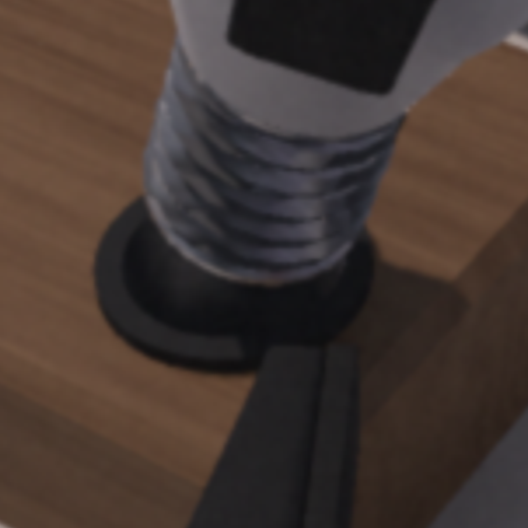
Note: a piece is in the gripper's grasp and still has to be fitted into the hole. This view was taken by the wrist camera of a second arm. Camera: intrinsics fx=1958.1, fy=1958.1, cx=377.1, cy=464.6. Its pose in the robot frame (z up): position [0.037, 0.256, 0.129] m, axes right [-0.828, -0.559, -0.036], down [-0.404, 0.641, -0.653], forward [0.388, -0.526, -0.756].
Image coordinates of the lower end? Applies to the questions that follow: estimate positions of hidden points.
(252, 198)
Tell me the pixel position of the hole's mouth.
(233, 257)
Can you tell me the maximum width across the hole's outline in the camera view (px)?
224
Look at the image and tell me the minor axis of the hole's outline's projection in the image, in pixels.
152
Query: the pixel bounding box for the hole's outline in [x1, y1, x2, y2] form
[121, 183, 344, 337]
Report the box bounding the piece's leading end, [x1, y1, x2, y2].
[148, 118, 353, 282]
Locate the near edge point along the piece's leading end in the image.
(257, 282)
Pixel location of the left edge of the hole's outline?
(121, 270)
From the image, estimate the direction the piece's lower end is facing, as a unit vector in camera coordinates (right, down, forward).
[-0.26, 0.52, 0.82]
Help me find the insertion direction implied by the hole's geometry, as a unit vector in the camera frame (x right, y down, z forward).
[0.04, 0.65, 0.76]
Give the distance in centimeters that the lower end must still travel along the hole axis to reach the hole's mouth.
0.9 cm
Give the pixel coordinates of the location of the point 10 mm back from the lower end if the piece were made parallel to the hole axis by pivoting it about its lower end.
(240, 90)
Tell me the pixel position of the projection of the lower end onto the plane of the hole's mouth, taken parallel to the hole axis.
(262, 289)
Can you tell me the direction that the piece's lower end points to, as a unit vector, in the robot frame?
[0.32, 0.04, -0.95]
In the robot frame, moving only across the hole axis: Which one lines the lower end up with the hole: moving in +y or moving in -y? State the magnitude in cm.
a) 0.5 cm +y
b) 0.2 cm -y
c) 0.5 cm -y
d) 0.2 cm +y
b
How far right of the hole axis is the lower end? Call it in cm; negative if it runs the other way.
0.2
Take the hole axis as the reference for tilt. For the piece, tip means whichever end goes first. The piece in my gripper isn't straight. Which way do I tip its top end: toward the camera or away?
Away from the camera.
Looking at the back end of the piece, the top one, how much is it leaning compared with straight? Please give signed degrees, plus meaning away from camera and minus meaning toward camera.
-11°
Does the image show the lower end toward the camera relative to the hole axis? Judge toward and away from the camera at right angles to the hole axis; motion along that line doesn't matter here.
yes
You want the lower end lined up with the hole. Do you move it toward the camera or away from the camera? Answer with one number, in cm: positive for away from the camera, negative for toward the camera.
0.4
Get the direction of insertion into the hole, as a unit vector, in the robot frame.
[0.00, 0.00, -1.00]
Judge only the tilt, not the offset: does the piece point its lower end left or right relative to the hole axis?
left
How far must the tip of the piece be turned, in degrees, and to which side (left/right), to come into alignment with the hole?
16 degrees, right
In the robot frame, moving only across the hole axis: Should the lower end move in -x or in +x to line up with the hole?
+x
